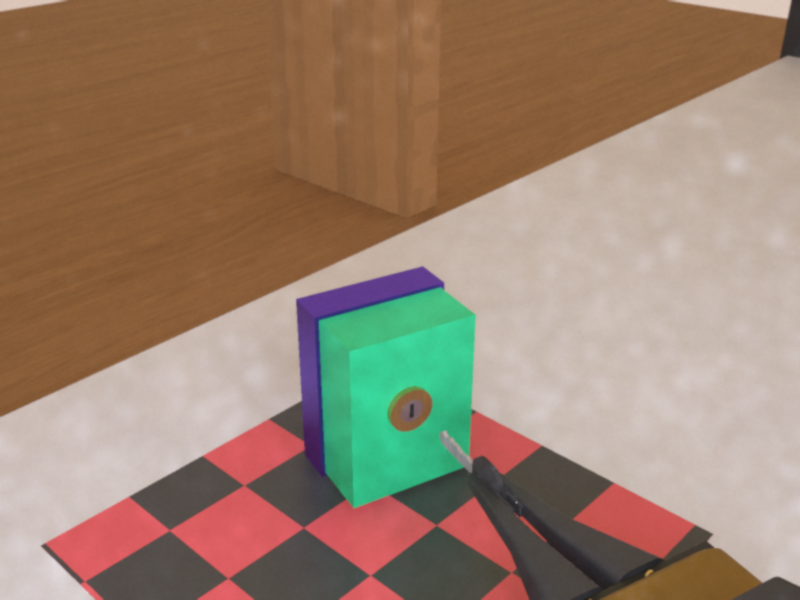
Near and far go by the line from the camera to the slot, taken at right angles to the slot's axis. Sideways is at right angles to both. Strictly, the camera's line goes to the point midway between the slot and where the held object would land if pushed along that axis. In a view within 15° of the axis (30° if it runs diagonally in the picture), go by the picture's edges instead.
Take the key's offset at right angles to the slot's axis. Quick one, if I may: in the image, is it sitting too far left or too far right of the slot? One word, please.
right
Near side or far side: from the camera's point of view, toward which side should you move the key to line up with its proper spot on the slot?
Far side
